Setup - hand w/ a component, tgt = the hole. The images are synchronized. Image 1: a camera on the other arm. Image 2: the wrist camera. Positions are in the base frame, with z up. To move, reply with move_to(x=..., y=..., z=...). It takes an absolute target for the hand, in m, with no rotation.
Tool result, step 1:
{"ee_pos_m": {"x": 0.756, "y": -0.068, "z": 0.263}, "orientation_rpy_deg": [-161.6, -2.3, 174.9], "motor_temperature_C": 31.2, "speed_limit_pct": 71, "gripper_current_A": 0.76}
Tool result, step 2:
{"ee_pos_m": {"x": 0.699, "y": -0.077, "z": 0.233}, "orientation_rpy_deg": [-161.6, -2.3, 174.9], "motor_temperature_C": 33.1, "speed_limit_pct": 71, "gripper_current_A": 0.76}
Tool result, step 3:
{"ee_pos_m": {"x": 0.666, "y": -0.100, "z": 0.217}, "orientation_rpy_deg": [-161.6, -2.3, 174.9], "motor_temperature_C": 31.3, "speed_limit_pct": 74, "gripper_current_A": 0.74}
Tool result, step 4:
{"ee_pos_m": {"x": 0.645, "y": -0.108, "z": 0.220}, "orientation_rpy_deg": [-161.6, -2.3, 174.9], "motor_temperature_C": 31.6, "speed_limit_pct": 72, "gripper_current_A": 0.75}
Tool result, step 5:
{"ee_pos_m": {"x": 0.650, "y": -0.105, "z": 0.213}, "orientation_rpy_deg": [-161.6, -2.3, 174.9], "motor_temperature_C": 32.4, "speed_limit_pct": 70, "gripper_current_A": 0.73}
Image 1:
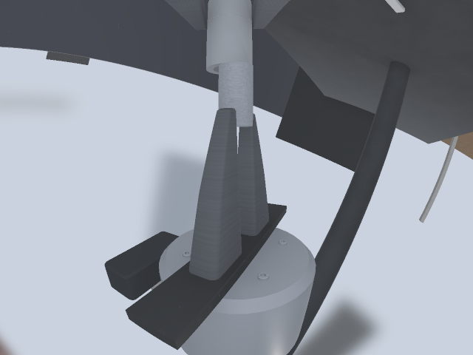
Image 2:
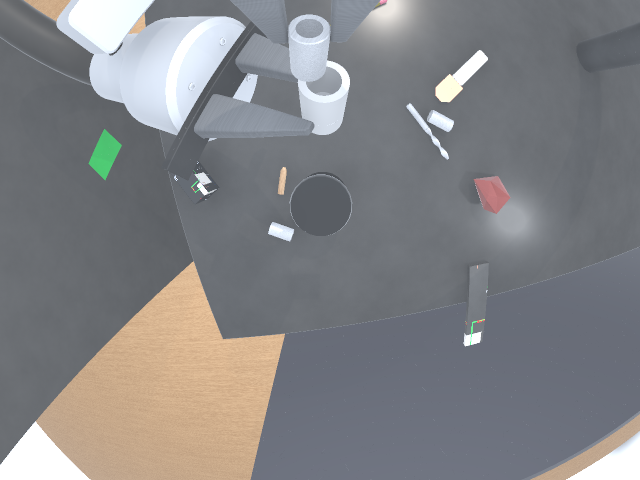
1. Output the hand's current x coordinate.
0.650
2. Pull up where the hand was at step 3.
{"x": 0.666, "y": -0.100, "z": 0.217}
